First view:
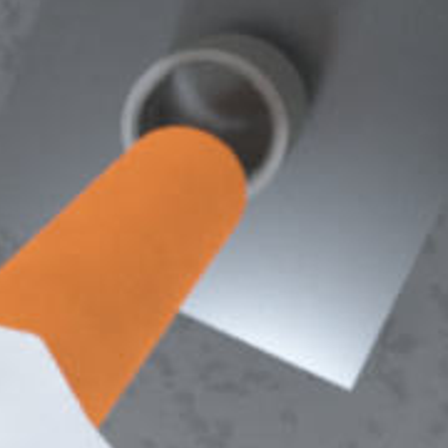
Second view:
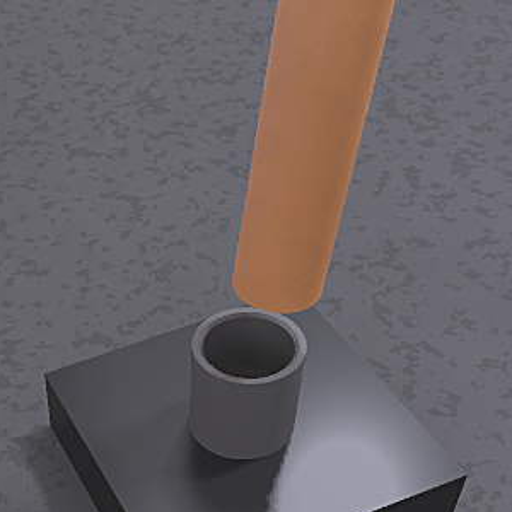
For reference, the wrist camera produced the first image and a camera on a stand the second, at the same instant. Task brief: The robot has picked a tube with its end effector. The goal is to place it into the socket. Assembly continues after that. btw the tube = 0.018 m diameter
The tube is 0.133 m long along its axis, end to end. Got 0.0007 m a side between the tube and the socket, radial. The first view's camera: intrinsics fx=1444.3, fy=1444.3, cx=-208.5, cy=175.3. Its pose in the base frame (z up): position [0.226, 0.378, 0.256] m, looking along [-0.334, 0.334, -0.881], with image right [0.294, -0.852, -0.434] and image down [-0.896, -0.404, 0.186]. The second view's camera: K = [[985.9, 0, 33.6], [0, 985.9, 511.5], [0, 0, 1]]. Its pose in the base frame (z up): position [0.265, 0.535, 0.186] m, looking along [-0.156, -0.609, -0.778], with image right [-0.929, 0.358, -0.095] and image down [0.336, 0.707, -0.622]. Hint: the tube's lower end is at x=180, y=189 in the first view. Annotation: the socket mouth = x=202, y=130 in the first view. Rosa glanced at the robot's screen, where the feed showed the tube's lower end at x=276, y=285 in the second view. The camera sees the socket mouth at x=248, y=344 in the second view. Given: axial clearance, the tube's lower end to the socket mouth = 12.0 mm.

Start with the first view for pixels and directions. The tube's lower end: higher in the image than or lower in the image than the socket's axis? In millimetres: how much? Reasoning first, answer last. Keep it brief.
Tip at x=180, y=189, socket at x=202, y=130
Gap along the axis ≈ 12.0 mm
Pushed straight in, it lands at x=196, y=173
Its miss has a component of 43.7 px down in the image
Scale that way ≈ 6.7 px/mm
Offset = 43.7 / 6.7 = 6.5 mm
Final answer: lower, 6.5 mm
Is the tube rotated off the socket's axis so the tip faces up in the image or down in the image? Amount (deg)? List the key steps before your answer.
Tip at x=180, y=189
50 mm back along its center line: x=77, y=309
If it were straight, that would be at x=91, y=277
The difference has a component of 33.3 px down in the image
At about 8.74 px/mm, that's 33.3 / 8.74 = 3.8 mm
Its back end leans asin(3.8 / 50) = 4° that way, so its tip points up in the image
Final answer: up, 4°
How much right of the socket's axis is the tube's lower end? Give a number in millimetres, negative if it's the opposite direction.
-0.4
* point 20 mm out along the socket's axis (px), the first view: x=175, y=153
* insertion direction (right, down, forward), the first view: [0.43, -0.19, 0.88]
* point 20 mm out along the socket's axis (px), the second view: x=256, y=266
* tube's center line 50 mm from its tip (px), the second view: x=328, y=35
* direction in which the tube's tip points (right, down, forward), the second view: [0.02, 0.65, 0.76]
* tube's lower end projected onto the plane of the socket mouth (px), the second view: x=271, y=330
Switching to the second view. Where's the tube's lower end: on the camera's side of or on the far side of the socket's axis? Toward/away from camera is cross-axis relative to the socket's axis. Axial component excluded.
far side
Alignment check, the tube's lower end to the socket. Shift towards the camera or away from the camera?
towards
